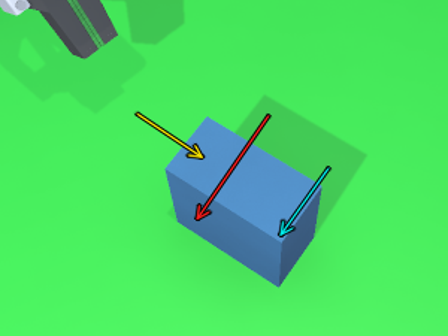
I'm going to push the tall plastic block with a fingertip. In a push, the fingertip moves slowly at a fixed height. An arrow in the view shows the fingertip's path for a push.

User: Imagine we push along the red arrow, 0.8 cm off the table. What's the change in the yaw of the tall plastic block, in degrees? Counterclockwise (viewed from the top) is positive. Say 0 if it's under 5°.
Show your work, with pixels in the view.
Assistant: The push goes from [268, 115] to [197, 218].
In the view, it goes mostly down.
The center of mass is at [244, 205]. Projected to the push's height, it's at [245, 223].
The push's line passes left of the center of mass.
Pushing down, left of the center of mass, turns it counterclockwise.
Answer: 52
